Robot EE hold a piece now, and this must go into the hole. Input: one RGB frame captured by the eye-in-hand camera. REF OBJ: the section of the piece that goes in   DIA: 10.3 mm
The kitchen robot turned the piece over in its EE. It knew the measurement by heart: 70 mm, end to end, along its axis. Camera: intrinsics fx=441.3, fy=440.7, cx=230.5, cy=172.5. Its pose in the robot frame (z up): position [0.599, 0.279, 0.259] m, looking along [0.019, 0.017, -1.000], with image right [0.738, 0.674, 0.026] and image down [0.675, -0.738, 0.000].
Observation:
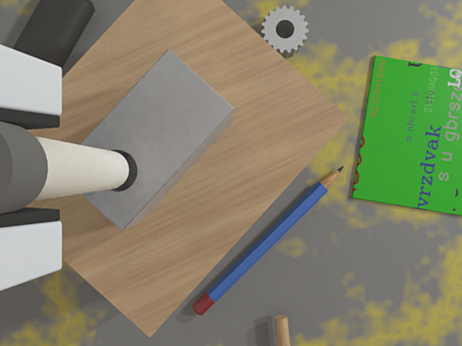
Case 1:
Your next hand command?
It's lined up and straight, so guide it straight in.
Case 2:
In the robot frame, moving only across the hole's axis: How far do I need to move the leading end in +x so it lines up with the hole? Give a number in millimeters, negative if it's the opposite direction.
0
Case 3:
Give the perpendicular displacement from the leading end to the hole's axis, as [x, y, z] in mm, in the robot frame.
[0.3, 0.0, 0.0]
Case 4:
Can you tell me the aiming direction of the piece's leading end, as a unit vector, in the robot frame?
[0.00, 0.00, -1.00]
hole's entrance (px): (116, 170)
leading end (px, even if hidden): (110, 170)
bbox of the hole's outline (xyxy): [94, 149, 137, 191]
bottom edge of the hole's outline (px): (116, 192)
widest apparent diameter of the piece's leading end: 34 px
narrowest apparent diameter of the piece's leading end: 34 px
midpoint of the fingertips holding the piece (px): (34, 168)
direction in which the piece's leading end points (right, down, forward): [-0.02, 0.00, 1.00]
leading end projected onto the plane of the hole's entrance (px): (115, 170)
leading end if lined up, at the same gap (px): (111, 170)
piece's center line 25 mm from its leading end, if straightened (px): (82, 169)
